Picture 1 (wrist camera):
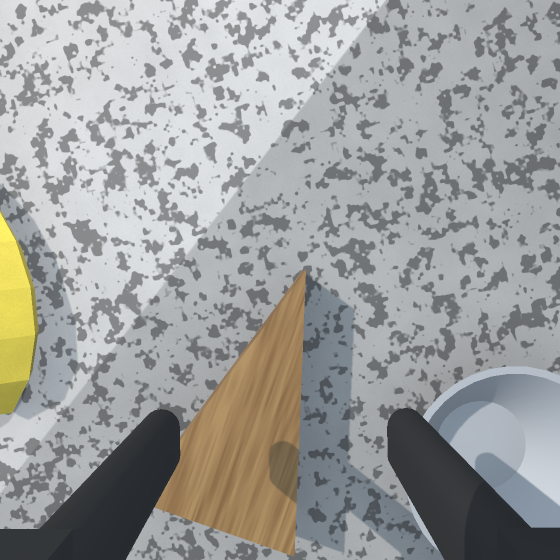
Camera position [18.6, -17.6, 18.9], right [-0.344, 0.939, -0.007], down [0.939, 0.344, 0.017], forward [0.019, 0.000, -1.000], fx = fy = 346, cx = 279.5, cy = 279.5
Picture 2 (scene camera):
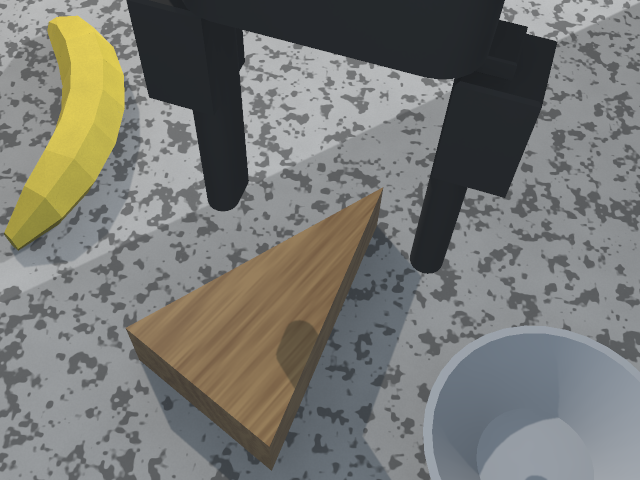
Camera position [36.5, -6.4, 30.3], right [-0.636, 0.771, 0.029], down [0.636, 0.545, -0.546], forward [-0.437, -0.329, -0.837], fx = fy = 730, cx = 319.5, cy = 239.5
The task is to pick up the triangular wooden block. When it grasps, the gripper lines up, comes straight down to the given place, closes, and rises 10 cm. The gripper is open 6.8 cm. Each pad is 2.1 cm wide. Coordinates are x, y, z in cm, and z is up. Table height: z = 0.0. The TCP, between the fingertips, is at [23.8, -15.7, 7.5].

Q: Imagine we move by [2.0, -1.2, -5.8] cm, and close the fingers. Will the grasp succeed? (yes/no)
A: yes

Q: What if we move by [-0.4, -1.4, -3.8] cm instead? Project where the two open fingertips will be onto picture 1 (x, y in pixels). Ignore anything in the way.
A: [179, 378] and [333, 377]

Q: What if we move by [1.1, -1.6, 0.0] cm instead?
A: [124, 453] and [328, 452]

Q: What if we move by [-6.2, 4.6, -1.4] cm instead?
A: [366, 308] and [550, 307]

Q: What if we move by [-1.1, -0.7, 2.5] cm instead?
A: [143, 437] and [406, 436]

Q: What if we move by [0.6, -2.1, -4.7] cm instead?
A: [163, 387] and [308, 387]

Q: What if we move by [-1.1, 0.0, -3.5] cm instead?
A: [213, 377] and [370, 376]
